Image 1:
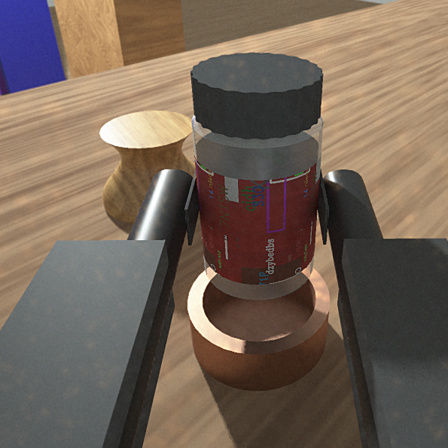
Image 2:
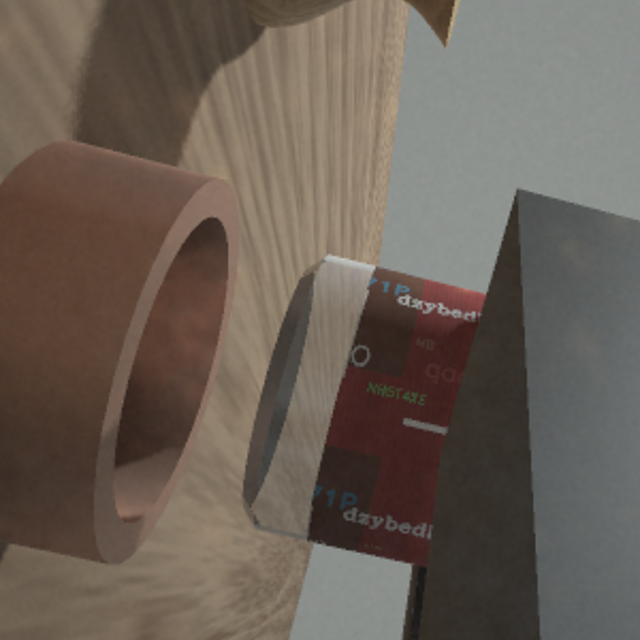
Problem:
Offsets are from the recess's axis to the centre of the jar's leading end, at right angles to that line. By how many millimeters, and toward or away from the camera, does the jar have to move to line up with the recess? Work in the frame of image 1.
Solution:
1.4 mm toward the camera.
